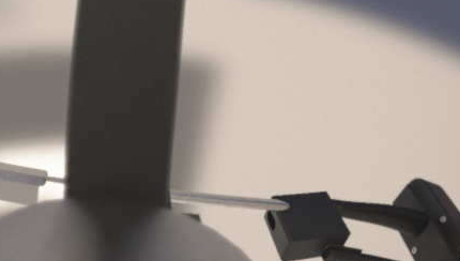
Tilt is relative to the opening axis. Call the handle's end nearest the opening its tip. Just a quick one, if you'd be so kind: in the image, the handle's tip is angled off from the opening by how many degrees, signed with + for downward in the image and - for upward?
+7°

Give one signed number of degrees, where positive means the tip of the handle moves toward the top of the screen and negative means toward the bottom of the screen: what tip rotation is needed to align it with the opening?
7

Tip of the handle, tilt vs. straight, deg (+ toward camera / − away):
-7°

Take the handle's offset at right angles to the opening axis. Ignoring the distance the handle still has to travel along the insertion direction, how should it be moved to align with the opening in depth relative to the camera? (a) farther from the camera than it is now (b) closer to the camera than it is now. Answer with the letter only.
a

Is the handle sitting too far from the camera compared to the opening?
No

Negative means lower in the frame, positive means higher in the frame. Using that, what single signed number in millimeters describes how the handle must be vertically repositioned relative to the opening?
-6.8 mm

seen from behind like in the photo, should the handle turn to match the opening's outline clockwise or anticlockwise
clockwise

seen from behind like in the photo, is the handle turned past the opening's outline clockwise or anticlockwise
anticlockwise
